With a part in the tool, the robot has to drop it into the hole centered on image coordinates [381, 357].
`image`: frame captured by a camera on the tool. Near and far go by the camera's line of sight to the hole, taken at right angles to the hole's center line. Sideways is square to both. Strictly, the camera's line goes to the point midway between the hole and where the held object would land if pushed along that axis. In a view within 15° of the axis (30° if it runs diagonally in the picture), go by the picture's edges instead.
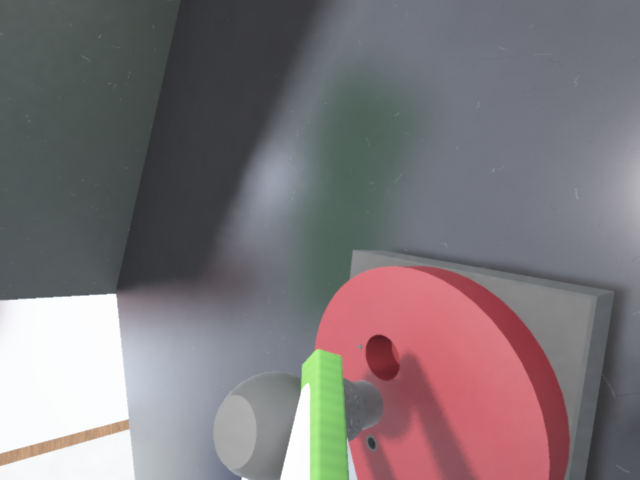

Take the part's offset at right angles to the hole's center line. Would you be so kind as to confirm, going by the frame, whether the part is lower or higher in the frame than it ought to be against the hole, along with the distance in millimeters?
Lower, 13.0 mm
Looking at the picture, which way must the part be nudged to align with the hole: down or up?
Up
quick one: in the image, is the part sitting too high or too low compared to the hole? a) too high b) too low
b
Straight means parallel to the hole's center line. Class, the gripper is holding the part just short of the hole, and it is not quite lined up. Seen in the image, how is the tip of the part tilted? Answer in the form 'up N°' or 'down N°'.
down 6°
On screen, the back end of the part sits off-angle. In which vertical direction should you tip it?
Down
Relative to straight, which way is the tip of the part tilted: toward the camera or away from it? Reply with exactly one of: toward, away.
away
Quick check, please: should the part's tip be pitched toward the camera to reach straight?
Yes
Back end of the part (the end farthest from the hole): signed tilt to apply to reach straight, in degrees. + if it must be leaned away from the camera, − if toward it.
18°
